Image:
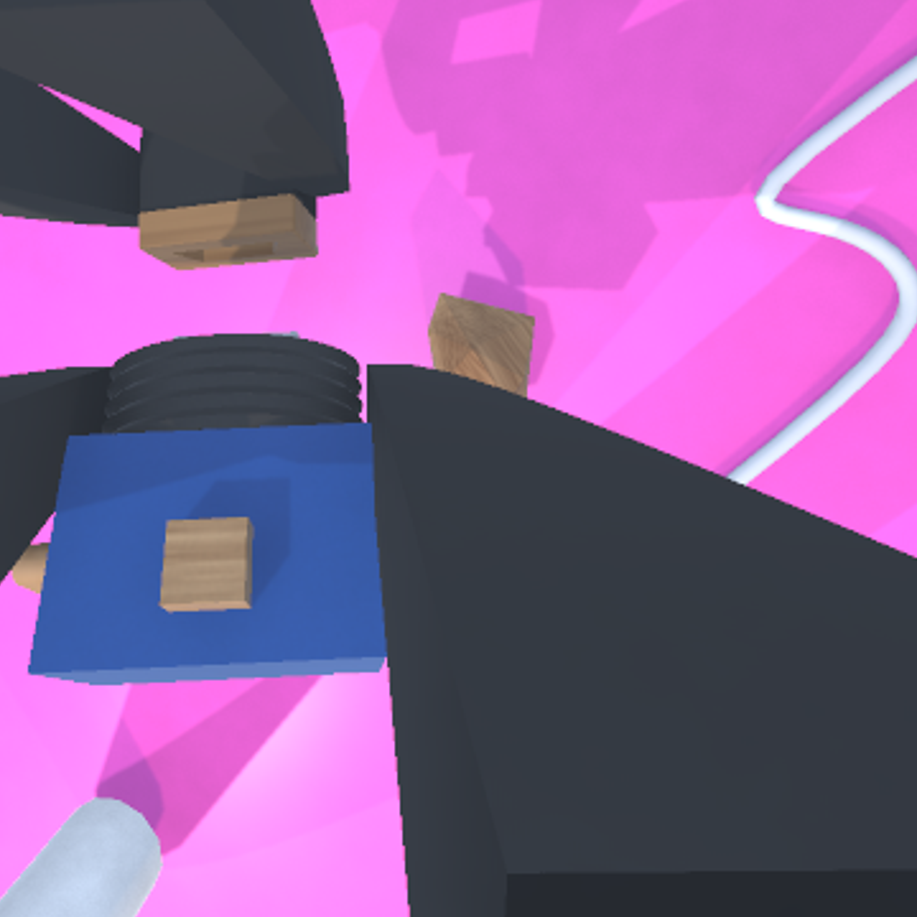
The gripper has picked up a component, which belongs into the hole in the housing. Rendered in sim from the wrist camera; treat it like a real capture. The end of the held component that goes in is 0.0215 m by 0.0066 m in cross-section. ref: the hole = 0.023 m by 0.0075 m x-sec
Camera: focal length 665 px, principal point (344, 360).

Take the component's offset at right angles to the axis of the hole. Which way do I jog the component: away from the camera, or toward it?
away
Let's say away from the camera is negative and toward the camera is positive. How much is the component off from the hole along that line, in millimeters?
+18 mm
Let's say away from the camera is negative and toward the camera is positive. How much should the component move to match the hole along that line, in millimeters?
-18 mm
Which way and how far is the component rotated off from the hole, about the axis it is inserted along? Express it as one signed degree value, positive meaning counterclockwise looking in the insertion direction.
-14°
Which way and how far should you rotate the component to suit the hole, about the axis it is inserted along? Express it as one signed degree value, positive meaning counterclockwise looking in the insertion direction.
+14°
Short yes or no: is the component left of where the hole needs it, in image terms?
No
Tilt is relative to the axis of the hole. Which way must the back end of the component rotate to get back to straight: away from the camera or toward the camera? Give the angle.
Away from the camera, 20°
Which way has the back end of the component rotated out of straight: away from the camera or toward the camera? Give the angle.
Toward the camera, 20°
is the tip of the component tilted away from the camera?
yes
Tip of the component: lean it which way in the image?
Left
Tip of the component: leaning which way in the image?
Right
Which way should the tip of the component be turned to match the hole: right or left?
Left
